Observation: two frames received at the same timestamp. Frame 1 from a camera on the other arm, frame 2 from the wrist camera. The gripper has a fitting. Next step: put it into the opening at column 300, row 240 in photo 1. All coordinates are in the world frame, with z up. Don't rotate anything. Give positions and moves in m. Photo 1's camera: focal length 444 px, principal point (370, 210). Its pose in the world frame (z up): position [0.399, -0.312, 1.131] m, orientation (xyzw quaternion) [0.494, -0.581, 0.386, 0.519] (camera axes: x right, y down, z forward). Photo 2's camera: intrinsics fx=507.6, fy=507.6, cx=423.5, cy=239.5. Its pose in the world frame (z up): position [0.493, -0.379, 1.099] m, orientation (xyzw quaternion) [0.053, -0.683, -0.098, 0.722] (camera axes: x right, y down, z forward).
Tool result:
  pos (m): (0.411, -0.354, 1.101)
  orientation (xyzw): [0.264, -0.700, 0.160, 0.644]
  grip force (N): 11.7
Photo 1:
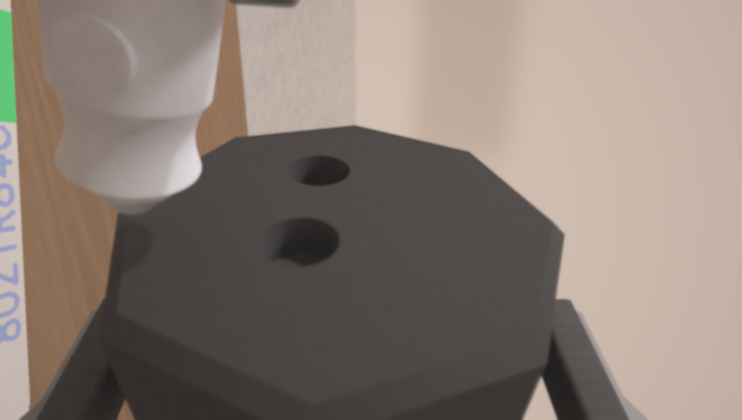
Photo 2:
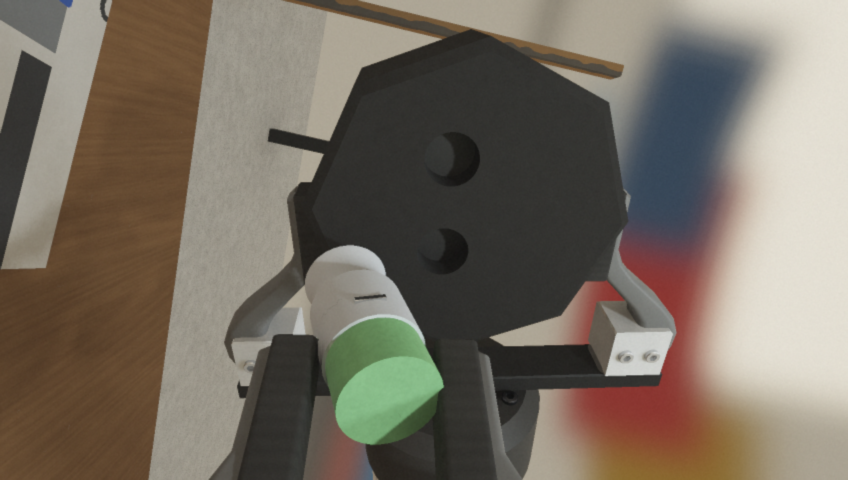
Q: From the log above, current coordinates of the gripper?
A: (0.411, -0.354, 1.101)
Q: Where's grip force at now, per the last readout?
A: 11.7 N
